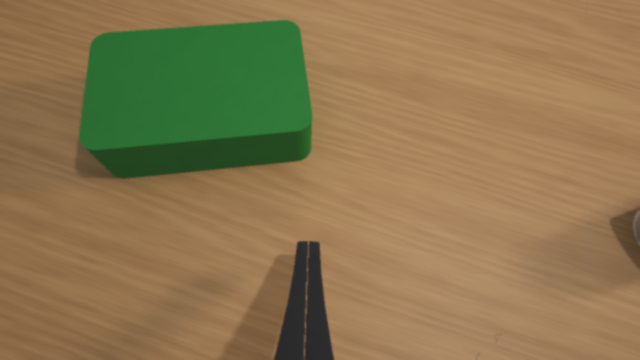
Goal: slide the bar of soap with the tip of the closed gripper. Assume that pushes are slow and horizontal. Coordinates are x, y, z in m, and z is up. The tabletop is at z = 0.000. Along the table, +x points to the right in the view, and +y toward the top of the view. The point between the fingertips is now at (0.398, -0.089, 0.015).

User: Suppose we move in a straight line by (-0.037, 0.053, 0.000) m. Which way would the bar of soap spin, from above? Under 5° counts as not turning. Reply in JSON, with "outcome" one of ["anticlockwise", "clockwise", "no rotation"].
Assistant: {"outcome": "no rotation"}

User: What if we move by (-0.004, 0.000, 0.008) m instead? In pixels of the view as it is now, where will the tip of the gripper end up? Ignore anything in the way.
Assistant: (296, 241)

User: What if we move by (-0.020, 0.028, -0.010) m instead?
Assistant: (257, 184)

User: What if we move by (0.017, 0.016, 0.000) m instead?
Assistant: (356, 203)
